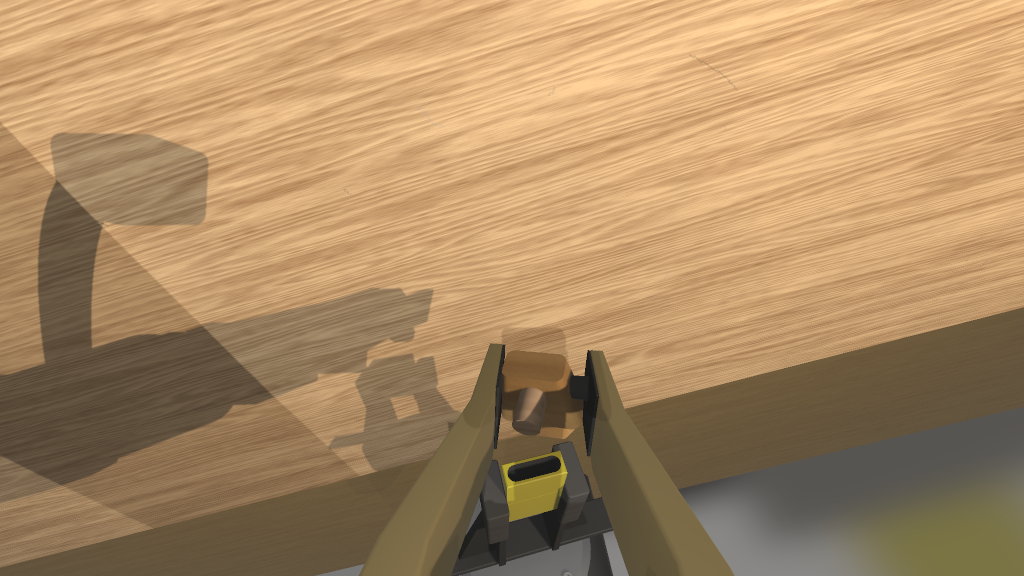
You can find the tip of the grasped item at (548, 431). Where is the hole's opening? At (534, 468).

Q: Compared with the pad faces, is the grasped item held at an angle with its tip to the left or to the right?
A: right
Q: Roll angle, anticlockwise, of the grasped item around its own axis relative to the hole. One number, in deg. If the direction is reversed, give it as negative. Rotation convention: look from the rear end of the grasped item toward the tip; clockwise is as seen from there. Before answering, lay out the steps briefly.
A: Across its tip, its midline runs from (530, 429) to (568, 434)
Matched to the hole, that would run from (530, 437) to (567, 425)
So it's rolled about 28° clockwise
So: -28
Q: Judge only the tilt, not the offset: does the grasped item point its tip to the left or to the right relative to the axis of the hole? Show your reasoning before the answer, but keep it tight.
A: Tip at (548, 431)
30 mm back along its center line: (537, 383)
If it were straight, that would be at (556, 388)
The difference has a component of 19.3 px to the left
At about 3.21 px/mm, that's 19.3 / 3.21 = 6.0 mm
Its rear end leans asin(6.0 / 30) = 12° that way, so its tip points to the right
So: right
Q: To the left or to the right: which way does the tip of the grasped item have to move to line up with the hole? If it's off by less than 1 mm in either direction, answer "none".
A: left
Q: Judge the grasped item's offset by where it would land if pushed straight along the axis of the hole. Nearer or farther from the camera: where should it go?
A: nearer
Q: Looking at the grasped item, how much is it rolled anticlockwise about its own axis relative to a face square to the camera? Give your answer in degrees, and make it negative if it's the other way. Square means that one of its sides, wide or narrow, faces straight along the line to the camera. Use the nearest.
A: -22
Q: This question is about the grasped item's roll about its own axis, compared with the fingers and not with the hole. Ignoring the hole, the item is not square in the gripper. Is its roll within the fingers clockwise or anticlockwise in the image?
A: Clockwise
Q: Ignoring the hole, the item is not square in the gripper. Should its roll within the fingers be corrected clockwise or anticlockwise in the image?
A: Anticlockwise
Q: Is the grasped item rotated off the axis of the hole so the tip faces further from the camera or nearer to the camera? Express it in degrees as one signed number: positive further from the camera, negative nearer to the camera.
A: -2
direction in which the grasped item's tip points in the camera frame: [0.17, 0.73, 0.66]
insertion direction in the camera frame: [-0.02, 0.69, 0.72]
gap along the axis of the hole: 11.7 mm
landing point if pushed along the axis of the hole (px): (546, 445)
